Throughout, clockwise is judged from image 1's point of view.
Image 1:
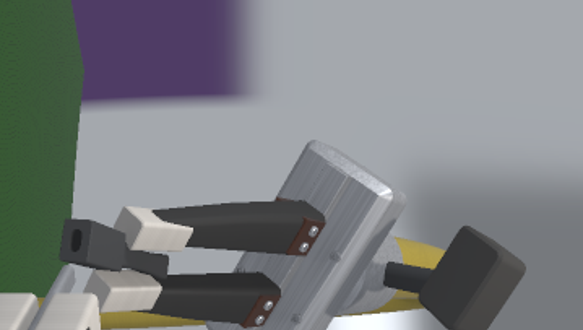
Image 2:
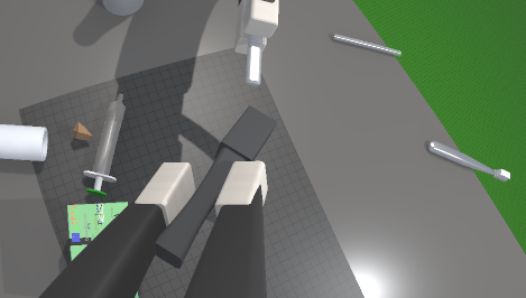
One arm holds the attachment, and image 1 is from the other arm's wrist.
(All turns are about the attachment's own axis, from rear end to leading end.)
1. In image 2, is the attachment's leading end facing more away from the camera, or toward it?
away
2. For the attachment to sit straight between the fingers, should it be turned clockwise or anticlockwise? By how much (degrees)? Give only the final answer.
clockwise, 29°
